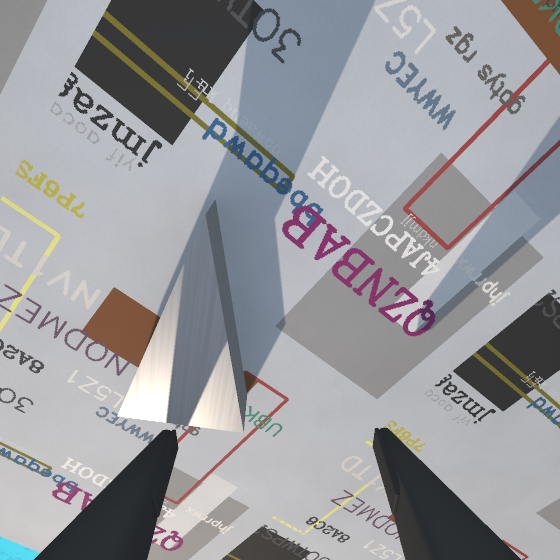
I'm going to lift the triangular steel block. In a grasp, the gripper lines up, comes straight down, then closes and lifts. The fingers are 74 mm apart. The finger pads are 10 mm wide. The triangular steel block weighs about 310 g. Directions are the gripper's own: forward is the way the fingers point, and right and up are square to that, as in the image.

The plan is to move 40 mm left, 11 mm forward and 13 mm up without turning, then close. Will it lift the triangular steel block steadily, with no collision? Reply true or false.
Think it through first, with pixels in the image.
Open fingertips: [77, 390] and [268, 389]
Their height above the table: 11 mm
Way in: clear.
The fingers overlap it by 10 mm from their tips.
Width at the pads: 44 mm
Once gripped, the pads press on it head-on.
Weight: about 310 g
Center of mass: [193, 348], 21 mm horizontally from the middle of where it's gripped
The pads can hold that.
Answer: true
